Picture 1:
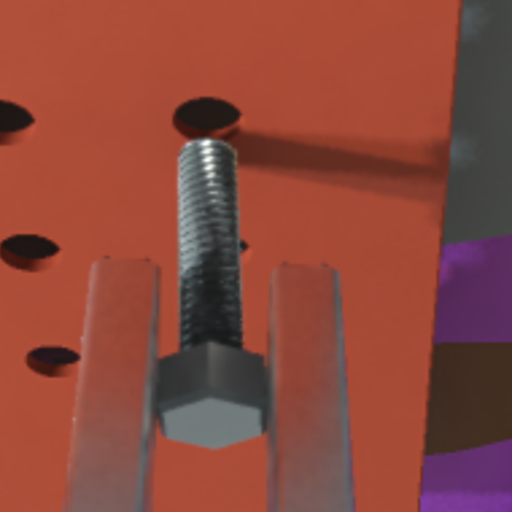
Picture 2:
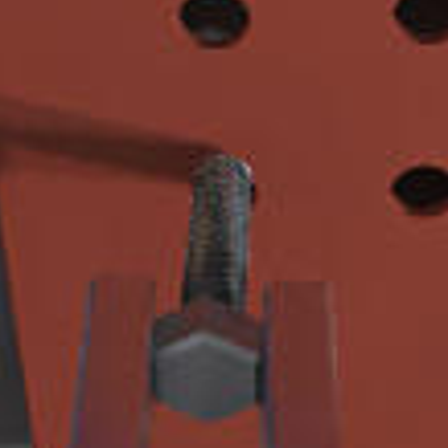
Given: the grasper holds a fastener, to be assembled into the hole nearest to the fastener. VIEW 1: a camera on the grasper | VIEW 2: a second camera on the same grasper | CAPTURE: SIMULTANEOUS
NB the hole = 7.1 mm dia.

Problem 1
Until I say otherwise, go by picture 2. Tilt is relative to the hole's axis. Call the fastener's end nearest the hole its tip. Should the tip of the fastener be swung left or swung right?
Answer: It should be swung left.
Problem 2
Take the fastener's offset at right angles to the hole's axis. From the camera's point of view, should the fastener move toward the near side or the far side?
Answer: Toward the far side.
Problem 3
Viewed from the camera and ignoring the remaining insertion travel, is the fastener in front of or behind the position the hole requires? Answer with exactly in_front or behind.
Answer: in_front
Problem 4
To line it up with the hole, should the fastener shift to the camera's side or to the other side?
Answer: the other side
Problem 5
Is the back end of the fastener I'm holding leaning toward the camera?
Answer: Yes.
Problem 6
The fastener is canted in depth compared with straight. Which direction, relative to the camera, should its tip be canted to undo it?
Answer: Toward the camera
